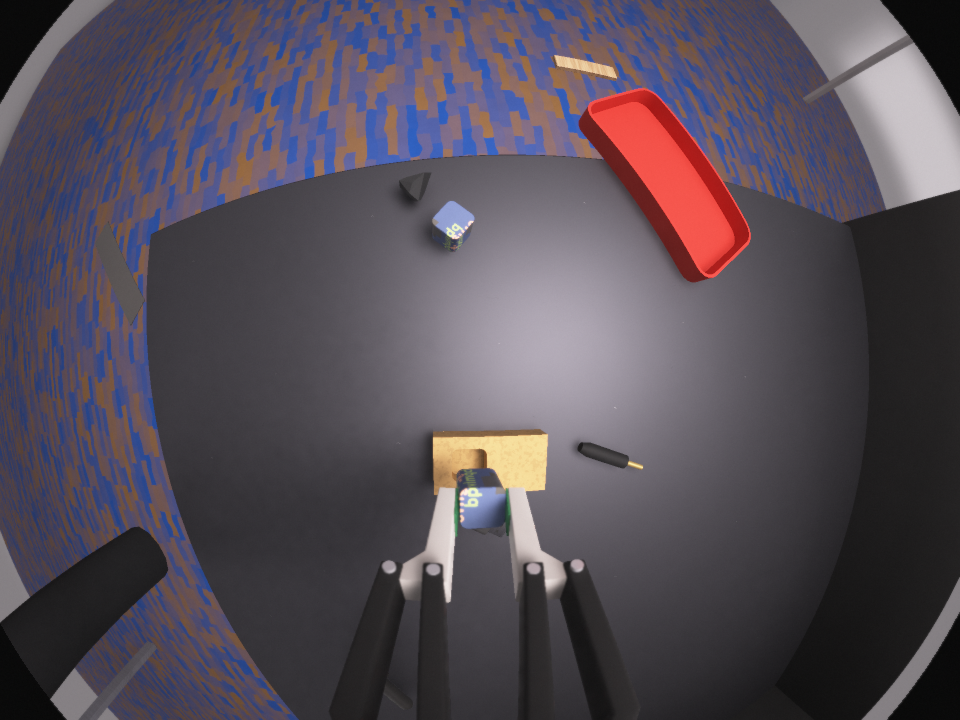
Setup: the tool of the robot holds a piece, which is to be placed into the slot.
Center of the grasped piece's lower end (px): (476, 486)
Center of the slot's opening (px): (469, 465)
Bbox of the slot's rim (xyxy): [451, 448, 487, 482]
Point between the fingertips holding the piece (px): (481, 499)
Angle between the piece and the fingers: 19°
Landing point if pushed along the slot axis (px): (469, 464)
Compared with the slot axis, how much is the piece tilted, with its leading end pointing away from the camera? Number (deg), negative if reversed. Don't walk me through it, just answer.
0
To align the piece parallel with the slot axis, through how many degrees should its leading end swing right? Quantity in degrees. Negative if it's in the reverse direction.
0
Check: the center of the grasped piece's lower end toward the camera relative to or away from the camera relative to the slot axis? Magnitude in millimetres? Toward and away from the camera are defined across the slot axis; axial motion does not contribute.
Toward, 0.6 mm
